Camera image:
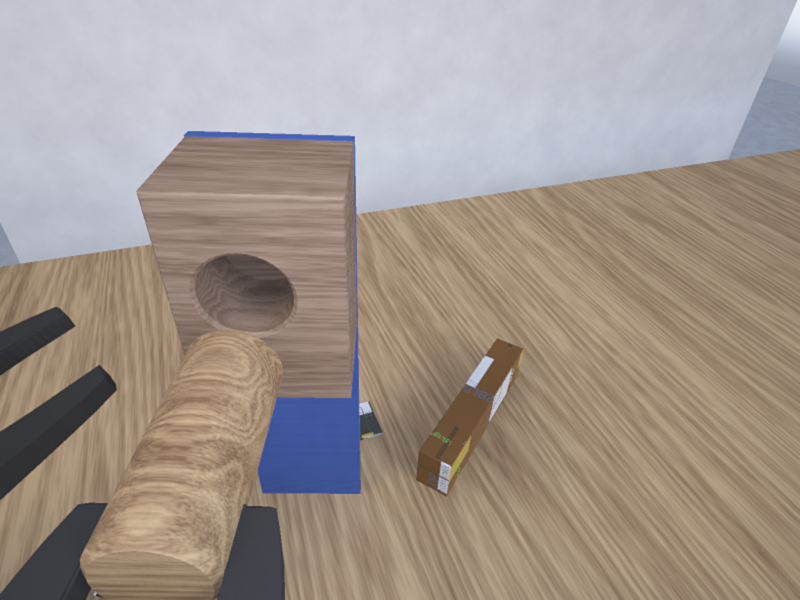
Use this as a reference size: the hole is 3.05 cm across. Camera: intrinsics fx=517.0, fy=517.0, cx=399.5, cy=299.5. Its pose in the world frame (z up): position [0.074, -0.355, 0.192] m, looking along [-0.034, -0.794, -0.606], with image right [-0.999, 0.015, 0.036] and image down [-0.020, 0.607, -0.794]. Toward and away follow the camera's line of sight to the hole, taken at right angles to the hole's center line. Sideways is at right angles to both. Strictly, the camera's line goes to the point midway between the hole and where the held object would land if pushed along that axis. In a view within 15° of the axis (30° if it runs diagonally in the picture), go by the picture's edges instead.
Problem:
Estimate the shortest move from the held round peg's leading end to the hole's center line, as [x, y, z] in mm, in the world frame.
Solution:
[-1.9, 0.0, 15.9]
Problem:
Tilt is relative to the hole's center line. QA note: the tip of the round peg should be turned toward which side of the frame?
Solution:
Left
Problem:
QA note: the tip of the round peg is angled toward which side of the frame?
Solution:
Right
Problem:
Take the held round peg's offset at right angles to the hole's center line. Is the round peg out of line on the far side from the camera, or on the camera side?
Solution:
On the far side from the camera, 15.4 mm.
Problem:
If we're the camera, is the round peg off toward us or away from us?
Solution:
away from us
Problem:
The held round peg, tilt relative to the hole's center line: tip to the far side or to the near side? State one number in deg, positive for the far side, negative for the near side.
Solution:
2
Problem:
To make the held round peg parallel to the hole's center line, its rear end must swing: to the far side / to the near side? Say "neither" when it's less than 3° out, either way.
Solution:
neither
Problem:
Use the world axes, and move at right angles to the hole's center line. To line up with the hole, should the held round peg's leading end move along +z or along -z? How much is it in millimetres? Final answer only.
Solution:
15.9 mm +z
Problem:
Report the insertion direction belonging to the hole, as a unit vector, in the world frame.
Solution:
[0.00, -1.00, 0.00]
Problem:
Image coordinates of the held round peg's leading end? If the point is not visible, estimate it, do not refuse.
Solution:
(236, 363)
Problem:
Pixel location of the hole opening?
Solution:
(244, 298)
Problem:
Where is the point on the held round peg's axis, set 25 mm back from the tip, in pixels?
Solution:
(212, 424)
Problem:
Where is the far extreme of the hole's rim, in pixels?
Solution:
(232, 332)
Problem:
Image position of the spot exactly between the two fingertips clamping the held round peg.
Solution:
(182, 512)
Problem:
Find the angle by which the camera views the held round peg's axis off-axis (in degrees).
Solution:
45
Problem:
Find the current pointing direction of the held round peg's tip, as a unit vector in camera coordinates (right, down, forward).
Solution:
[0.00, -0.57, 0.82]
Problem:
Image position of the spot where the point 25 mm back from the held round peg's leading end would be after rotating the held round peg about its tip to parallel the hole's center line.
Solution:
(214, 427)
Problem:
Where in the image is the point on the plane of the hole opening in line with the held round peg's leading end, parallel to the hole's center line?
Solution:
(245, 336)
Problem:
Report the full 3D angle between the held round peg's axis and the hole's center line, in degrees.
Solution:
3
